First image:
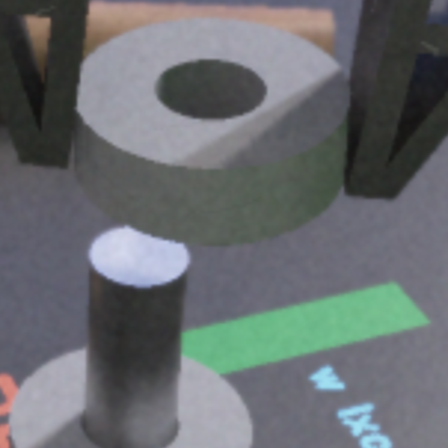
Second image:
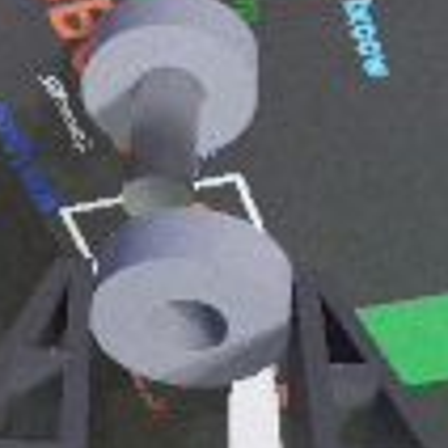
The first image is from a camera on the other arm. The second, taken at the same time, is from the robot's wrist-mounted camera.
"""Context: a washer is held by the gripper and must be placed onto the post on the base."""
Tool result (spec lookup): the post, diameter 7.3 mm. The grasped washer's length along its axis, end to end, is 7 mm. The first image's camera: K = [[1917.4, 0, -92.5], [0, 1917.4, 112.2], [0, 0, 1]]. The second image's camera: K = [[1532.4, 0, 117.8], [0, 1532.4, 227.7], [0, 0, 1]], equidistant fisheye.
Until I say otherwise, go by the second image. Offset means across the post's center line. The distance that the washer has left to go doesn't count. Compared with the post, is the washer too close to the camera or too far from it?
Too far
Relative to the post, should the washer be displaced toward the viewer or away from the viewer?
Toward the viewer
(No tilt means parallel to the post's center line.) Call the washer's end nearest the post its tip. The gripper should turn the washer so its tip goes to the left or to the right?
So the tip goes to the left.
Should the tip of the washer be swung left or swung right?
It should be swung left.
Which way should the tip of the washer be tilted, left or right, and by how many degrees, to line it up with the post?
Left, 2 degrees
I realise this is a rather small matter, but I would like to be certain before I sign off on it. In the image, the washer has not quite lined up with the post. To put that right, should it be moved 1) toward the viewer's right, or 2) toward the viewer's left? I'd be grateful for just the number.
2
